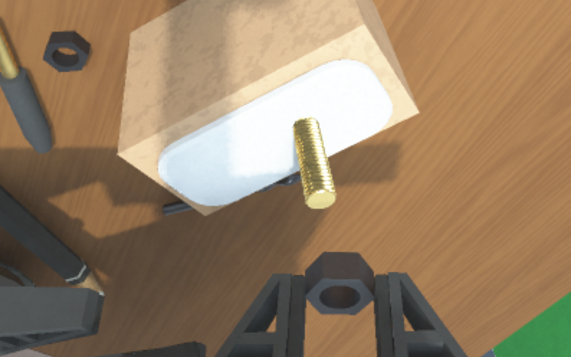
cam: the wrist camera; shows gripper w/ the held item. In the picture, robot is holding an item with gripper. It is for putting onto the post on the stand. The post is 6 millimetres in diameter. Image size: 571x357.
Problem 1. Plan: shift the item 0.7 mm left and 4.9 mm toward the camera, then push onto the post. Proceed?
Not yet. That move goes the wrong way. Swing the item's rear end 10.0° right and 8.0° away from the camera, pivoting on its leading end. Shift the item 0.7 mm left and 4.9 mm away from the camera. Then push it straight on.

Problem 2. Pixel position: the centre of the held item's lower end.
[339, 269]

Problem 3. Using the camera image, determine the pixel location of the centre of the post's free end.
[321, 200]

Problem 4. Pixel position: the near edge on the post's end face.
[319, 191]

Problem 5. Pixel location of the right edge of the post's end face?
[336, 197]

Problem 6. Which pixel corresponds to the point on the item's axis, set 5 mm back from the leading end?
[339, 296]

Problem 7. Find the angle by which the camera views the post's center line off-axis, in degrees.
55.6°

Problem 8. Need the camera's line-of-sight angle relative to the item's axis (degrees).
55.0°

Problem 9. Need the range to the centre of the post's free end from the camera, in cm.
10.8 cm

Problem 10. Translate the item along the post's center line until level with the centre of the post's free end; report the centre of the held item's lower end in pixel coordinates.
[321, 184]

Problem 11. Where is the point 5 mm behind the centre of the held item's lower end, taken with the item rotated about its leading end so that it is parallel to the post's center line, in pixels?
[345, 298]
